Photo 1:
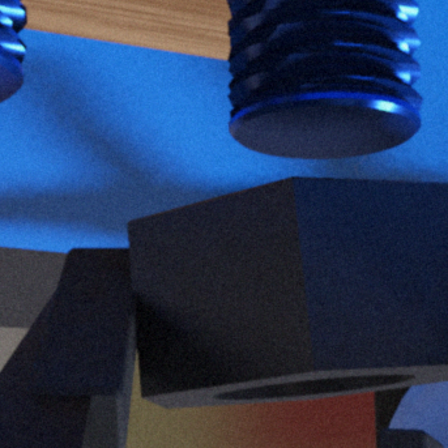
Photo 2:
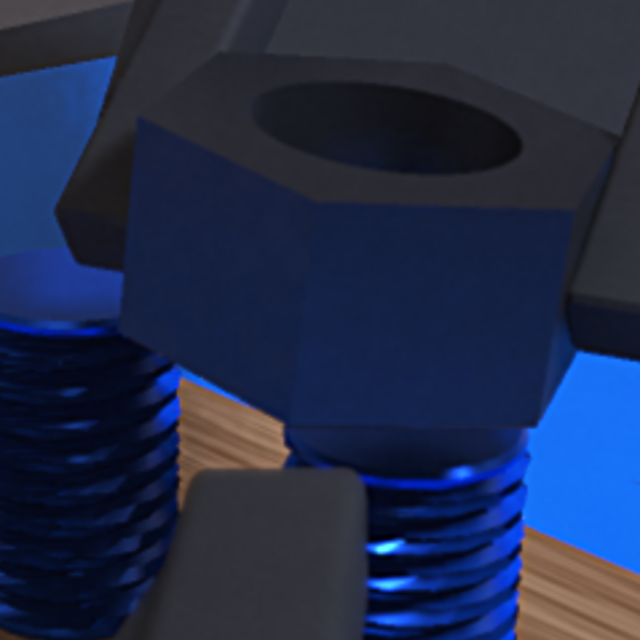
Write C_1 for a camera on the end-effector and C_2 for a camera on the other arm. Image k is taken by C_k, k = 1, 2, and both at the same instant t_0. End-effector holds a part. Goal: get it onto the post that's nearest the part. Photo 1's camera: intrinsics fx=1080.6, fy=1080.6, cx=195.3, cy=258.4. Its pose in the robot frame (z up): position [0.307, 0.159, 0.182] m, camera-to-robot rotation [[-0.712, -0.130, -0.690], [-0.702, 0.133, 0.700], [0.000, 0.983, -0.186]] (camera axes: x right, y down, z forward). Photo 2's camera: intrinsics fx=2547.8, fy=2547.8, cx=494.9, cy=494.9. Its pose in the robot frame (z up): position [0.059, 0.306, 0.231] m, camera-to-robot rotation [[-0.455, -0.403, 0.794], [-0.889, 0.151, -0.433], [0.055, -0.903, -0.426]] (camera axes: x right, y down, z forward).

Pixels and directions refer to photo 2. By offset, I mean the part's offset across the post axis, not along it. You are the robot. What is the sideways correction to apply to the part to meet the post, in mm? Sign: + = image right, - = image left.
+4 mm

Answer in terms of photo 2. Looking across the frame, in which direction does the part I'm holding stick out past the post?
To the left.

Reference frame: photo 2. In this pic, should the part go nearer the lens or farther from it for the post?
Farther

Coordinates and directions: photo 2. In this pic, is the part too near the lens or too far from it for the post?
Too near

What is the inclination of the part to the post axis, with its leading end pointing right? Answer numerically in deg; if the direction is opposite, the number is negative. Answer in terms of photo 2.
-5.2

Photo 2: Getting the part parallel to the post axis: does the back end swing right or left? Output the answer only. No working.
left

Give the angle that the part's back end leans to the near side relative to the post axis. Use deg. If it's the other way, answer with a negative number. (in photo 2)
+1.0
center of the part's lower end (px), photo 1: (294, 223)
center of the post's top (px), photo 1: (324, 134)
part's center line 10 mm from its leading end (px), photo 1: (305, 318)
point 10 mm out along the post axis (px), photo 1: (326, 231)
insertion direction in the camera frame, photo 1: [0.00, -0.98, 0.19]
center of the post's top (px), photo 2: (407, 423)
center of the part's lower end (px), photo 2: (358, 338)
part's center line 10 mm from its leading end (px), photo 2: (375, 215)
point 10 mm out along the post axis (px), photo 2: (413, 304)
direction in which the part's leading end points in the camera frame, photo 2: [-0.15, 0.89, 0.44]
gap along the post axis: 8 mm
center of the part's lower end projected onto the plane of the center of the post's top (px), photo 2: (355, 436)
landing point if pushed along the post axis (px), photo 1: (292, 146)

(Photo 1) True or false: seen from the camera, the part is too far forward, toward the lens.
False
